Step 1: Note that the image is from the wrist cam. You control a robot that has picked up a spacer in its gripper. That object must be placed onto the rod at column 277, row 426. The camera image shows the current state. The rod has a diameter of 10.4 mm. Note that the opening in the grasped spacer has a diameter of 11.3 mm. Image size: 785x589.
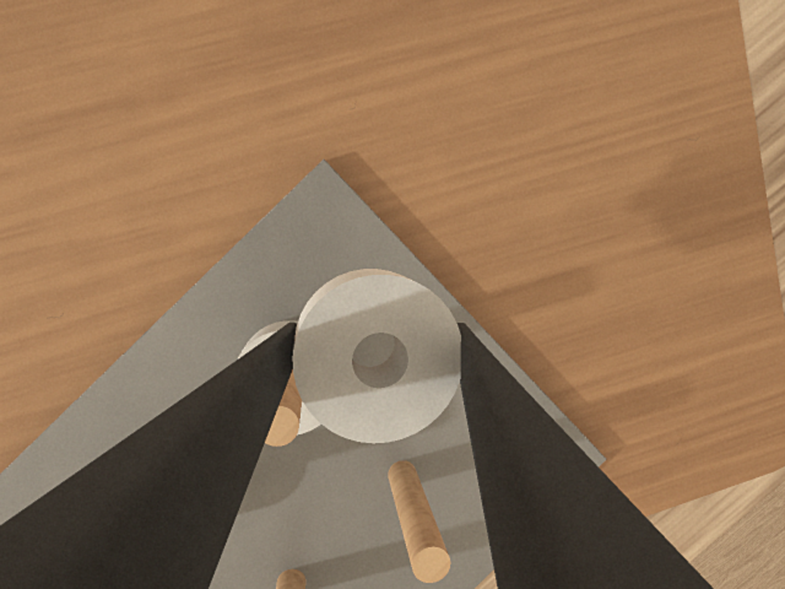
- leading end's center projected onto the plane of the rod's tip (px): (367, 335)
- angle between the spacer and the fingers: 14.4°

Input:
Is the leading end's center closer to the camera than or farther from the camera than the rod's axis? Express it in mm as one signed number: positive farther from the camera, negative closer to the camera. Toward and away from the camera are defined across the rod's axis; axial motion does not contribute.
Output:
-22.6

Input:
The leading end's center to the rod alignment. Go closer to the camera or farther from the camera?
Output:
farther
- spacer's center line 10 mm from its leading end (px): (375, 352)
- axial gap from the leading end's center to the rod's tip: 8.6 mm
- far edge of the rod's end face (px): (278, 446)

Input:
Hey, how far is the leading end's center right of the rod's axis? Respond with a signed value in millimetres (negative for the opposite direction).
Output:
21.8

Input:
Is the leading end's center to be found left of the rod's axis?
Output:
no
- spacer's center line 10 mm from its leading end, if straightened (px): (374, 353)

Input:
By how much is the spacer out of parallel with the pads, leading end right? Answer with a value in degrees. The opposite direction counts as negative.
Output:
-10.7

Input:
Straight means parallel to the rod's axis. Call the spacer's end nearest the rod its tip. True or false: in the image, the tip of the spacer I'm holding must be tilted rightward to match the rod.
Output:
True

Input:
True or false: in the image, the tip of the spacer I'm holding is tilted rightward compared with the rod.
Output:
False
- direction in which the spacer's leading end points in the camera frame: [-0.16, -0.12, 0.98]
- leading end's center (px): (370, 342)
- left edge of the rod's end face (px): (256, 426)
